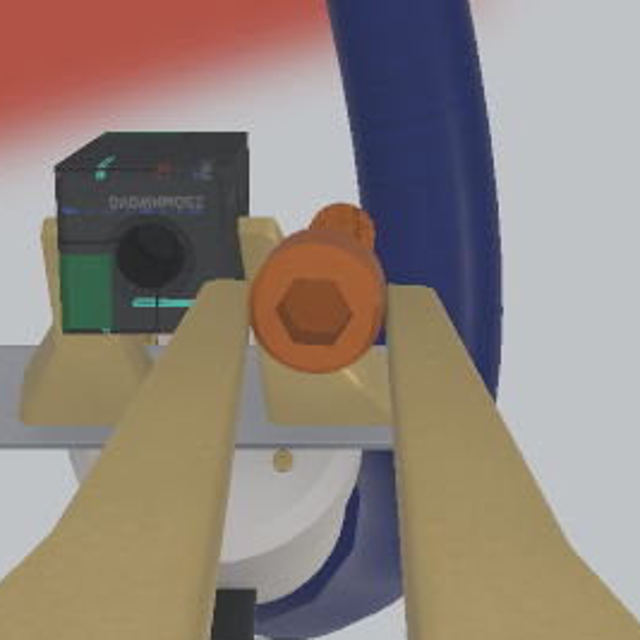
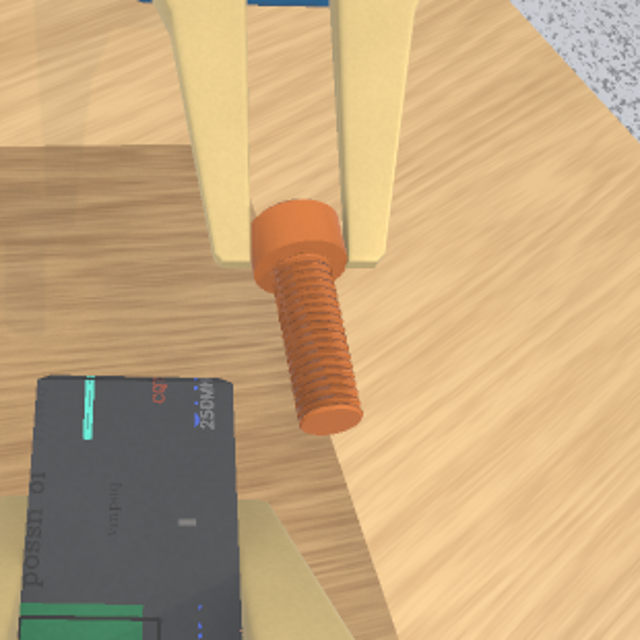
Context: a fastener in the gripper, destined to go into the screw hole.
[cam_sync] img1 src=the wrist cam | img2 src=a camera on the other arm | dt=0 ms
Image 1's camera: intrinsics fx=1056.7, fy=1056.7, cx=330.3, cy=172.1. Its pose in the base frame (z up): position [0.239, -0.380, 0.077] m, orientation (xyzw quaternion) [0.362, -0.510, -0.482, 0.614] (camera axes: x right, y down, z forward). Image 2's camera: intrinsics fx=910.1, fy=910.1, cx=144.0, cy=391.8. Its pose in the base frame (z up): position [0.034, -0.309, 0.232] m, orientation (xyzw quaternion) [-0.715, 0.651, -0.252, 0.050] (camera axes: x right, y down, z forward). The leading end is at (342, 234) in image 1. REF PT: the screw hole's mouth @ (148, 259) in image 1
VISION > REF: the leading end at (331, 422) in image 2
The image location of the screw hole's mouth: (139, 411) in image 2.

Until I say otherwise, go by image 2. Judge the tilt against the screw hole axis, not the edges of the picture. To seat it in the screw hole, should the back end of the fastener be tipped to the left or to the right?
right
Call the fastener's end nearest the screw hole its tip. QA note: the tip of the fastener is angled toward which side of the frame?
Right
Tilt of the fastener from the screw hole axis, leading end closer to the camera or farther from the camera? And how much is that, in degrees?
1° farther
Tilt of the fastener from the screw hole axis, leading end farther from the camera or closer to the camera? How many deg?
1° farther
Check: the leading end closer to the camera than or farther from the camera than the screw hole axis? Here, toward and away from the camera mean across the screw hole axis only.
Farther
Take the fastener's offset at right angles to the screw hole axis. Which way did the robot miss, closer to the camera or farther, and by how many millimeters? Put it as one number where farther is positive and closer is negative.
+7.6 mm
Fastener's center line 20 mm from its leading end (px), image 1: (328, 270)
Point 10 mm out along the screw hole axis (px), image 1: (136, 277)
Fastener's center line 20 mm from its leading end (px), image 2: (308, 310)
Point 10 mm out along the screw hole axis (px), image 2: (140, 352)
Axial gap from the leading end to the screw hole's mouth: 0.8 mm
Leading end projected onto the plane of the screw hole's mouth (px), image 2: (331, 427)
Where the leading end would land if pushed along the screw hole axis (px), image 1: (342, 232)
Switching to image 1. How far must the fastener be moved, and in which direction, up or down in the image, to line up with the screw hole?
4.0 mm down
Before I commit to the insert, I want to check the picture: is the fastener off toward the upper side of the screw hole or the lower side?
It's off toward the upper side in the picture.
